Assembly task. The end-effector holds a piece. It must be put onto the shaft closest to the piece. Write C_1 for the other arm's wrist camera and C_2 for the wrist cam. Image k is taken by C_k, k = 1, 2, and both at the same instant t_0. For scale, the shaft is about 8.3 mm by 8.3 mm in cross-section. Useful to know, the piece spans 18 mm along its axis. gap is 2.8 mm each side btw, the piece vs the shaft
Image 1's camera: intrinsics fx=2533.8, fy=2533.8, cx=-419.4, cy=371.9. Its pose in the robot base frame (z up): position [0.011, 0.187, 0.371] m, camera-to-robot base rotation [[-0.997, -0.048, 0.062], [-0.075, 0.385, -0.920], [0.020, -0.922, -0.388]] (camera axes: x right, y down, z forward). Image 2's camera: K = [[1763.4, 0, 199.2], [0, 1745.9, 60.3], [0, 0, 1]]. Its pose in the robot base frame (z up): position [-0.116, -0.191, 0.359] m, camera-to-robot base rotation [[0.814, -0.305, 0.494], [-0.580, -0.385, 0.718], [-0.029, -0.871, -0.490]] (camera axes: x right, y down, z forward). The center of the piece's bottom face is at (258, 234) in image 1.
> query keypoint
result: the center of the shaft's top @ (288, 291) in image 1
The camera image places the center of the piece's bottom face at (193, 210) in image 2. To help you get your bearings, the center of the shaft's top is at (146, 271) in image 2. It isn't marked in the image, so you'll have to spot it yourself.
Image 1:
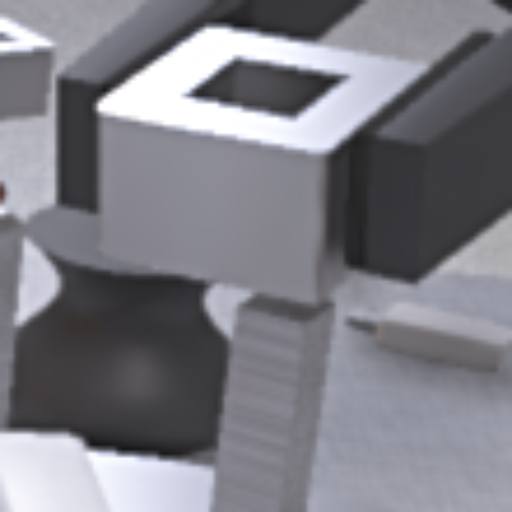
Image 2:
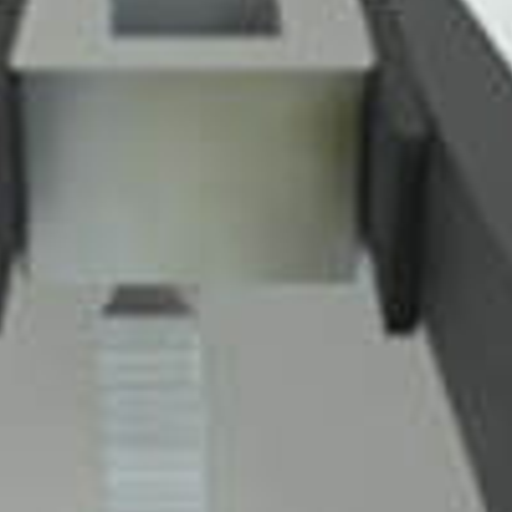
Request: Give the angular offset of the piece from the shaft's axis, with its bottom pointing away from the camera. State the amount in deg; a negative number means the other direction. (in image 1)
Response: 7
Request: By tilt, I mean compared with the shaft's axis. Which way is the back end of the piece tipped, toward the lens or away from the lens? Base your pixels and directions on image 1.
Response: Toward the lens
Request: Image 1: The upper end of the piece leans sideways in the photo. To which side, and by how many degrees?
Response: Left, 5°
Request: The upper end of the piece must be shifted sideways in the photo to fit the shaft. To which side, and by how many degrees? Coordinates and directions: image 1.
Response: Right, 5°
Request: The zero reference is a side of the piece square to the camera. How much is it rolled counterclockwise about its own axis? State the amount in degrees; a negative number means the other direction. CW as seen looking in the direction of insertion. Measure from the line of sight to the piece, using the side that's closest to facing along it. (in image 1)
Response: -26
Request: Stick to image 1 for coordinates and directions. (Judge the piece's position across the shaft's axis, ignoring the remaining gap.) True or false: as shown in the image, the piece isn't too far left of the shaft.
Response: False
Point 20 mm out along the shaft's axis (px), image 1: (311, 122)
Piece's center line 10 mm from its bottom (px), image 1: (261, 154)
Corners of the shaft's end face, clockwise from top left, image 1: (258, 291), (277, 280), (318, 290), (299, 302)
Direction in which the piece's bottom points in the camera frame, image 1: [0.10, 0.88, 0.47]
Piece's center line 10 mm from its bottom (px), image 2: (193, 101)
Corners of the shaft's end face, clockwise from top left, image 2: (118, 255), (175, 253), (174, 287), (115, 289)
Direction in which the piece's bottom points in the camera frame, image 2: [0.00, 0.93, 0.36]
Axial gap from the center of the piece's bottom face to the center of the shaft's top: 5.9 mm
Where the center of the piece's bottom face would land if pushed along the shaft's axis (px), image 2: (195, 266)
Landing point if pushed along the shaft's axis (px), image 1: (252, 283)
